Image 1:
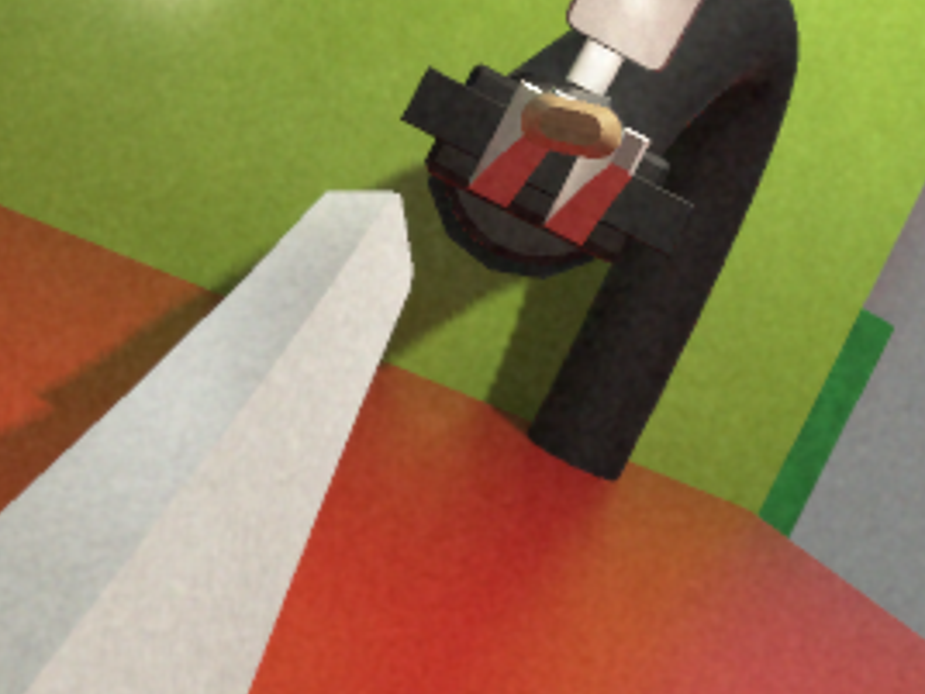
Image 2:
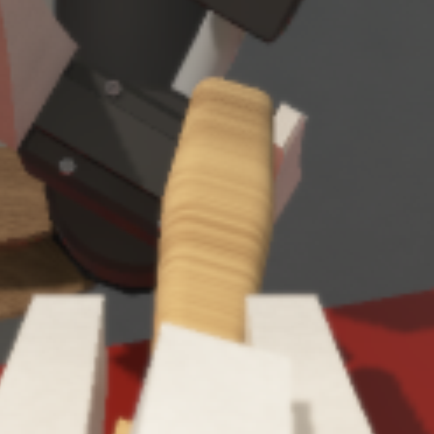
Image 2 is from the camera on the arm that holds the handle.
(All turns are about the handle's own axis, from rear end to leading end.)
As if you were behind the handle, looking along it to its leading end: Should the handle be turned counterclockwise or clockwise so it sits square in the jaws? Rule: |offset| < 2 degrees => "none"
counterclockwise
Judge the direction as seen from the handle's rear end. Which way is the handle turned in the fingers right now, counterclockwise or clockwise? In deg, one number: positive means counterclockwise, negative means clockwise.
-16
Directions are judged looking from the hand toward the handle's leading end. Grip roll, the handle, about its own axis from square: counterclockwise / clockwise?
clockwise
